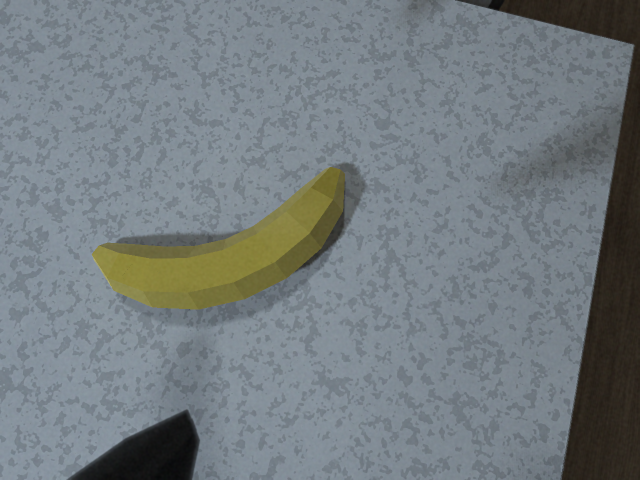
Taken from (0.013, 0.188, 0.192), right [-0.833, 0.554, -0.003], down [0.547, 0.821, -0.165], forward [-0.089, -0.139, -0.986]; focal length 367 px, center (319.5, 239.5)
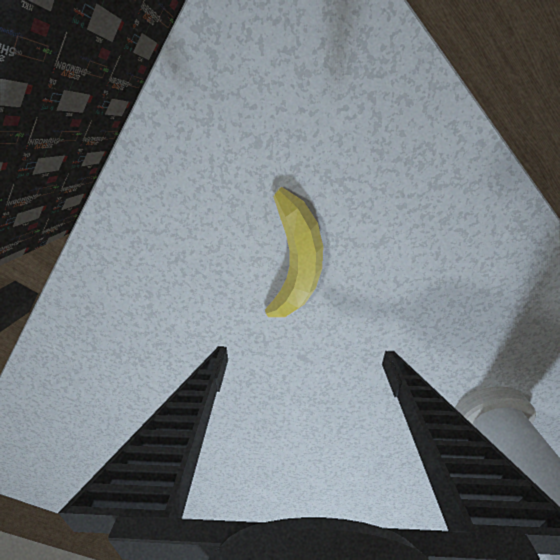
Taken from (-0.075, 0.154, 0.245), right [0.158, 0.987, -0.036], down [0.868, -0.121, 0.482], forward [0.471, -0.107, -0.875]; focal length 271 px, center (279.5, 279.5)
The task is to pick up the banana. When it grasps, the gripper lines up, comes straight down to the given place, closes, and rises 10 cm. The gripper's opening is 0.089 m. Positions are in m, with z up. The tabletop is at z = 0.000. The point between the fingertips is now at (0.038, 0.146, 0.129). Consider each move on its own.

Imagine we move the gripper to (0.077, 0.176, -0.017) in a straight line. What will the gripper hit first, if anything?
The banana

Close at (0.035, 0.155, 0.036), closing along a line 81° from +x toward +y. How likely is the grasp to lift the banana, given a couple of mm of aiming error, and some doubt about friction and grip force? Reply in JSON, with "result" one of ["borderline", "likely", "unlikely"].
{"result": "unlikely"}

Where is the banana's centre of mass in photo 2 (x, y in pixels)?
(297, 265)

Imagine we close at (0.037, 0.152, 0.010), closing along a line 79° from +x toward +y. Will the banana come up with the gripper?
Yes.

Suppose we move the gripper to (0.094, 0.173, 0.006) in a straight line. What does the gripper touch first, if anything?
The banana
